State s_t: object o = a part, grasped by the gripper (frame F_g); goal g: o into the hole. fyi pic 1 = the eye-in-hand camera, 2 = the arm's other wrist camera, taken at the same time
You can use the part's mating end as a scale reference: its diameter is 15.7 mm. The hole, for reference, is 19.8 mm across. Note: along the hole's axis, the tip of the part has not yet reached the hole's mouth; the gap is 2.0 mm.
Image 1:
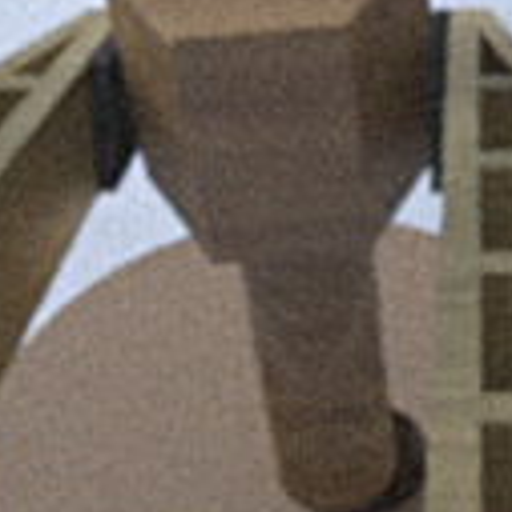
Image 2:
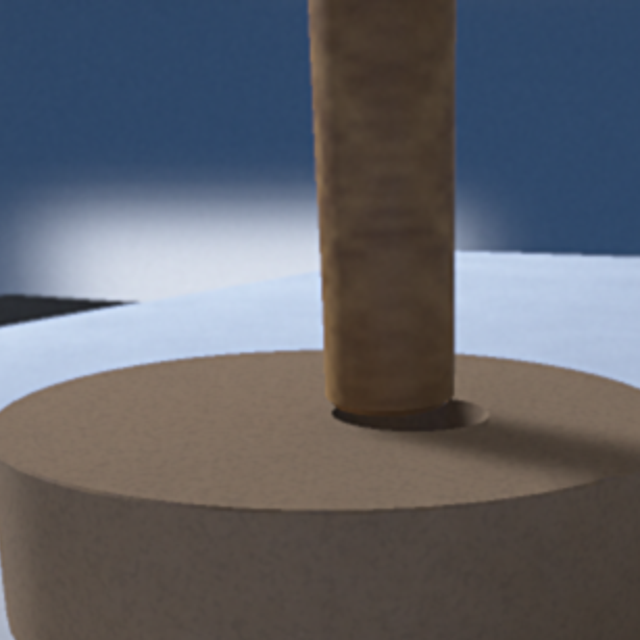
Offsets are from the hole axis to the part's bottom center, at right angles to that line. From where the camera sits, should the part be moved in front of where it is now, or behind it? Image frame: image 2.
behind
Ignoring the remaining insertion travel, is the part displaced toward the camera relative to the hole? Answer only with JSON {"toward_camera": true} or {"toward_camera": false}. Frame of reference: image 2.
{"toward_camera": true}
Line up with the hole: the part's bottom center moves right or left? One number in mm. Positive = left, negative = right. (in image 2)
-2.4
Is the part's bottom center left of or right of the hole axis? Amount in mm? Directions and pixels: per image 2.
2.4 mm left
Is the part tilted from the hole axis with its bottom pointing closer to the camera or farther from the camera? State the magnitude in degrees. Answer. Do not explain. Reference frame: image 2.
3° farther
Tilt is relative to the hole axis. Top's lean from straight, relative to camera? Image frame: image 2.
3° toward the camera.
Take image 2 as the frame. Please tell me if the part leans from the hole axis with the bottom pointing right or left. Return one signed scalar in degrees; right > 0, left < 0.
1
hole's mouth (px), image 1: (356, 459)
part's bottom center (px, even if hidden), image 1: (335, 464)
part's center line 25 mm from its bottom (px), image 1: (318, 342)
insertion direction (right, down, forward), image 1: [0.00, 0.80, 0.60]
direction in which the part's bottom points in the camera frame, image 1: [0.03, 0.77, 0.63]
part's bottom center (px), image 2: (390, 400)
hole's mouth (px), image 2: (410, 412)
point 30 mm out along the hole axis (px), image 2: (413, 159)
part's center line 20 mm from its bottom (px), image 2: (386, 232)
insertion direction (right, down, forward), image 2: [0.00, 0.95, 0.31]
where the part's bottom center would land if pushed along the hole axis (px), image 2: (390, 416)
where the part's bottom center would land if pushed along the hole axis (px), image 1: (336, 474)
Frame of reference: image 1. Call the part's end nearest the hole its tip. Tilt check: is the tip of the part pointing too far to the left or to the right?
right
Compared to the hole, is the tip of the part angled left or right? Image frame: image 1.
Right.
